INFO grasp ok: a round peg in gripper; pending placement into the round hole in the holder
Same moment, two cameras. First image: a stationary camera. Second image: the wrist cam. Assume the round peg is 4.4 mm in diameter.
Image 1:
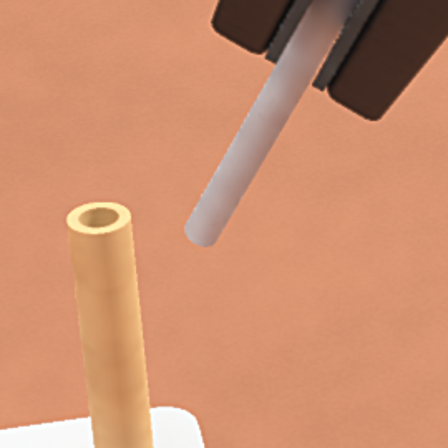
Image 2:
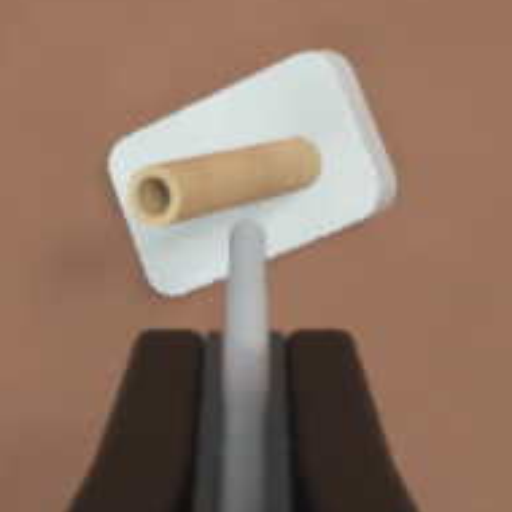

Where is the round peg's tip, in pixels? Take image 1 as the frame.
[201, 232]
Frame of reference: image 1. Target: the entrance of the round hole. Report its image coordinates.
[98, 217]
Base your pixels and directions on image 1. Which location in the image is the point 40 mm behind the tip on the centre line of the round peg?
[320, 25]
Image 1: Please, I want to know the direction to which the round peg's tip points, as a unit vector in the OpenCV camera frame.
[-0.41, 0.53, 0.74]
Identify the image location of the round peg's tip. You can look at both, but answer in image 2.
[247, 235]
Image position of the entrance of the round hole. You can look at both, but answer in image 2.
[153, 196]
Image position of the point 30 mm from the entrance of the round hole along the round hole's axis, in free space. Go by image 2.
[7, 230]
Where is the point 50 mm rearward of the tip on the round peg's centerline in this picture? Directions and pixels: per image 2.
[244, 451]
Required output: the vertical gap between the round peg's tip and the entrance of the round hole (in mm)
1.3 mm
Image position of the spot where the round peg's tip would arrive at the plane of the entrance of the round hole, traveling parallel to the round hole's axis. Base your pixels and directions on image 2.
[252, 233]
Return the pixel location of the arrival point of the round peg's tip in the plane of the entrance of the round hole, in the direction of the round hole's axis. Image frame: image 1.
[202, 241]
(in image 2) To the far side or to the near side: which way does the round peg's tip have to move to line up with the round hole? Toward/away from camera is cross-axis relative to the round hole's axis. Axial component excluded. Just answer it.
Far side
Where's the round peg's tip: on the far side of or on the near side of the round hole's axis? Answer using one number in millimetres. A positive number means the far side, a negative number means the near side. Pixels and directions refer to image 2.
-13.0
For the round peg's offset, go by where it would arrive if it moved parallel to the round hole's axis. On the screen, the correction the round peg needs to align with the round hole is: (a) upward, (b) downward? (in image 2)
(a) upward
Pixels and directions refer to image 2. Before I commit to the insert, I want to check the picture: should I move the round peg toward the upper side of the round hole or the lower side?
Move it toward the upper side in the picture.
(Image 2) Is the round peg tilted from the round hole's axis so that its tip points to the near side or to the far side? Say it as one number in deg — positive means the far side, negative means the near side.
+25
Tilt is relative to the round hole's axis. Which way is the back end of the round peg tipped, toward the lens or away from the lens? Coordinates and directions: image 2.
Toward the lens
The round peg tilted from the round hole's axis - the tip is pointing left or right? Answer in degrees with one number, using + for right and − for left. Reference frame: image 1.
-22
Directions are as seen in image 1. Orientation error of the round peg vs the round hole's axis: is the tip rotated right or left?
Left
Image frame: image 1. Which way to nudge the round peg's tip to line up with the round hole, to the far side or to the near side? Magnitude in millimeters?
Far side, 8.3 mm
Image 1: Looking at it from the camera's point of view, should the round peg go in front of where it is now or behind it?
behind
